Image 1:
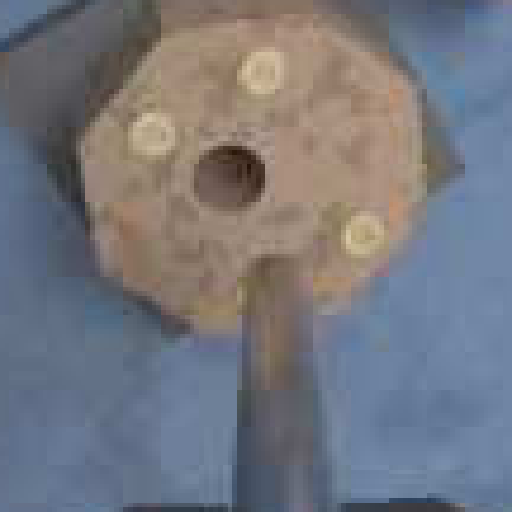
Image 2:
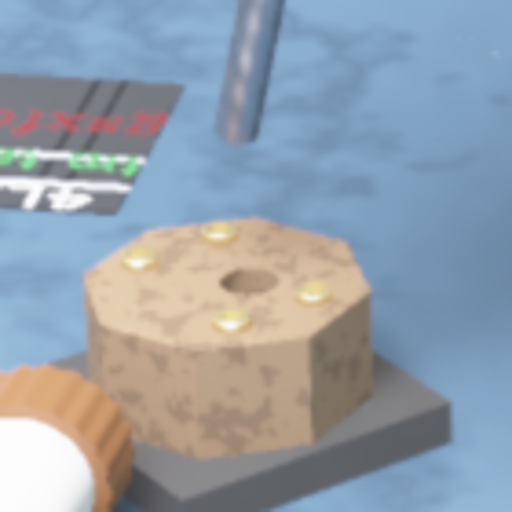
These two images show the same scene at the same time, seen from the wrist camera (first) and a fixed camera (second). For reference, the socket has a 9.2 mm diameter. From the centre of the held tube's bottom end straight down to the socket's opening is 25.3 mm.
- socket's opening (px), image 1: (229, 179)
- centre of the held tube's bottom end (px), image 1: (277, 283)
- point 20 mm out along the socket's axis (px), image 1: (257, 253)
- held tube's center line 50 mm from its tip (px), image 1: (283, 488)
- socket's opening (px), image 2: (249, 281)
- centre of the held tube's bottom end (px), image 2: (235, 131)
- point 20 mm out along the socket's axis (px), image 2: (245, 165)
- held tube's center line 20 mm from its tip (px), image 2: (257, 25)
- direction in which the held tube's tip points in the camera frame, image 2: [-0.24, 0.79, 0.57]
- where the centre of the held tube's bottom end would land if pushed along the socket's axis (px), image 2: (241, 279)
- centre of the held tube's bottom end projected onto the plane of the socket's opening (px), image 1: (238, 186)

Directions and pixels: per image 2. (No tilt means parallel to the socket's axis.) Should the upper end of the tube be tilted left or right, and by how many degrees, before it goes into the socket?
Left, 10.8 degrees

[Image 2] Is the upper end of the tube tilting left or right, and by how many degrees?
Right, 10.8 degrees

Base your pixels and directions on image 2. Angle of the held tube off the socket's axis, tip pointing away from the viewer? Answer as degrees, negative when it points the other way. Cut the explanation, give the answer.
11.6

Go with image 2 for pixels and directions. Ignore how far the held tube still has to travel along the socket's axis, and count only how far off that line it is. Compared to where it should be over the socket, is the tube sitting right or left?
left

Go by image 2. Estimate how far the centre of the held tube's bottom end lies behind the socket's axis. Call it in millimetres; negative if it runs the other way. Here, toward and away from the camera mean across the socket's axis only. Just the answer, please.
0.9
